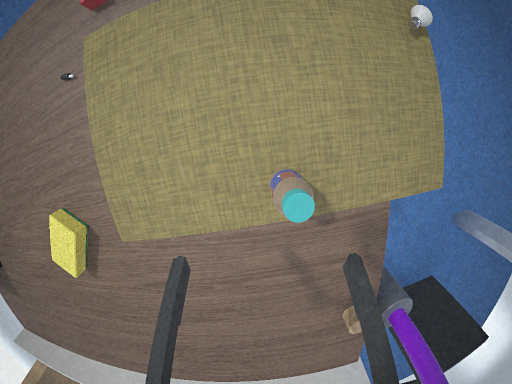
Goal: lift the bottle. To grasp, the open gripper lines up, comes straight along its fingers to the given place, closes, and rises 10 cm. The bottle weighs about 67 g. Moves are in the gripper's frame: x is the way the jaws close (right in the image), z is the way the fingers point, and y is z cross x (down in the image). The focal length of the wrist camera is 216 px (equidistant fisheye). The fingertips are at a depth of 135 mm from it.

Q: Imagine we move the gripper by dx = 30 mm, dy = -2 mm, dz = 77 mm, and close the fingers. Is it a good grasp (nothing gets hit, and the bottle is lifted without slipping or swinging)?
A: Yes.

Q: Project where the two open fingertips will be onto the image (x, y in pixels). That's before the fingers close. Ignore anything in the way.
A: (238, 191) and (349, 191)
